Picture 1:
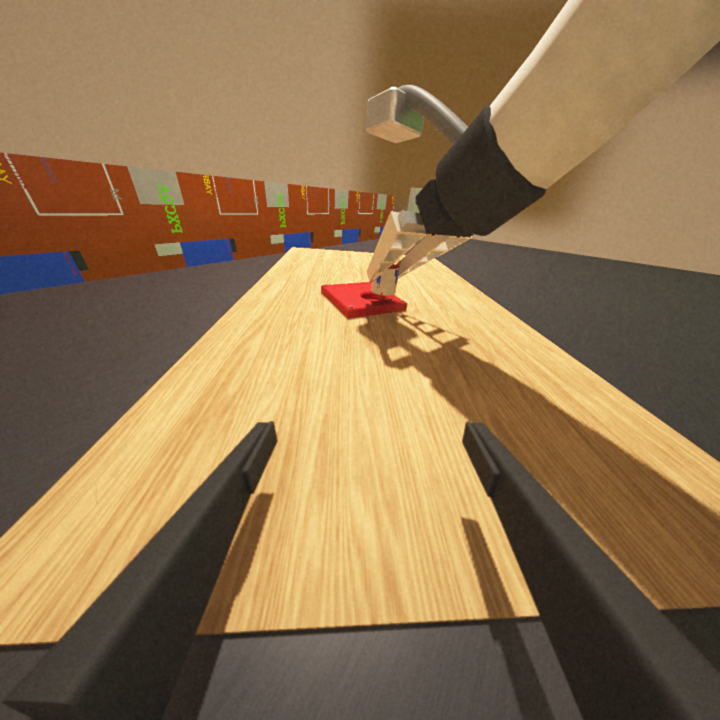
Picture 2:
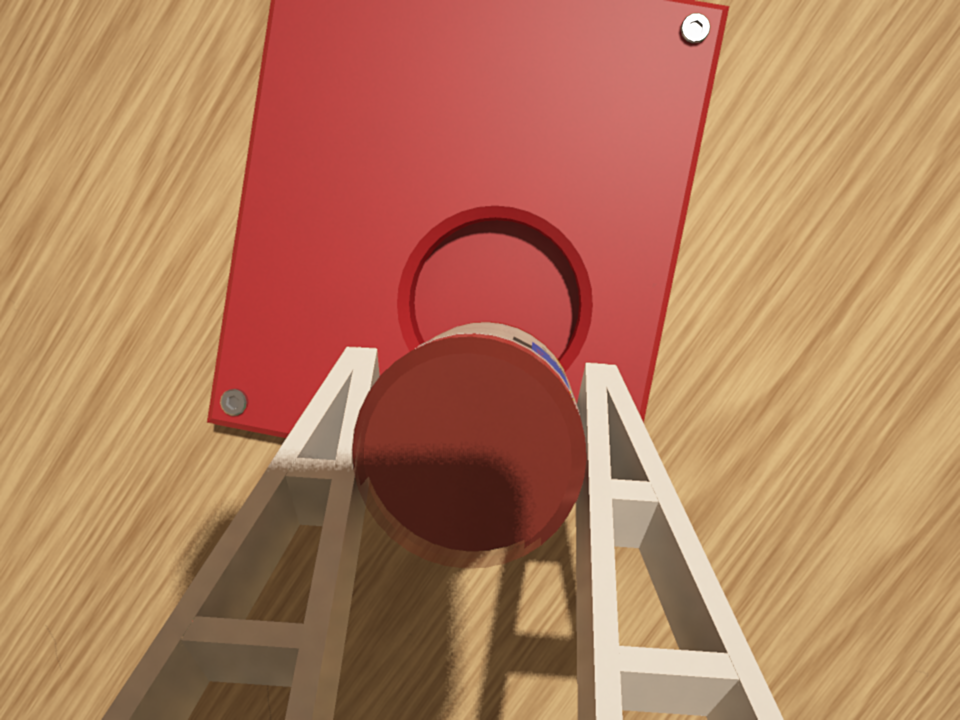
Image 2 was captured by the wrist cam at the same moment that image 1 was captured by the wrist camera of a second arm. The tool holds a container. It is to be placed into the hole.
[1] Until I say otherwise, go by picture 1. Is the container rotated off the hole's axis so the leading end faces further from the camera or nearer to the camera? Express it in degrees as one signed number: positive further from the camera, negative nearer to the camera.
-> 0
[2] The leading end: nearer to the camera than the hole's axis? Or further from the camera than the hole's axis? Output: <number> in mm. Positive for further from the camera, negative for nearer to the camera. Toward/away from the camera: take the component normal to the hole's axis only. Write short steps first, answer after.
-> Leading end at (382, 296), hole at (373, 295)
Gap along the axis ≈ 5.2 mm
Pushed straight in, it lands at (382, 300)
Its miss has a component of 3.7 px nearer to the camera
Scale that way ≈ 0.26 px/mm
Offset = 3.7 / 0.26 = 14.2 mm
Answer: -14.2
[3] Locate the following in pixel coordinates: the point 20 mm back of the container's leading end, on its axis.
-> (384, 280)
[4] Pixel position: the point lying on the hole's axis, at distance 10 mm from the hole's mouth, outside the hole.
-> (374, 288)
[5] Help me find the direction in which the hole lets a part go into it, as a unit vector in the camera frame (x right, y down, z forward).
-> [-0.07, 0.83, 0.55]
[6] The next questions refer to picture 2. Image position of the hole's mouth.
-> (494, 304)
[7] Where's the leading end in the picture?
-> (487, 405)
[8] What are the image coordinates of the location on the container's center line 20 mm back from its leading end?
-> (480, 423)
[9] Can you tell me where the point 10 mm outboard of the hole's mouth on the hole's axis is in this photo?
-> (491, 306)
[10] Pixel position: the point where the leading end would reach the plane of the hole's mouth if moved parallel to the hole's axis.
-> (488, 401)
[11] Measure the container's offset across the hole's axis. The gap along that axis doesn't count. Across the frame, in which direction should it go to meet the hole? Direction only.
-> right
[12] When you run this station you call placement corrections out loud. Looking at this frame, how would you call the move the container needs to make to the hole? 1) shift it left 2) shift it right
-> 2
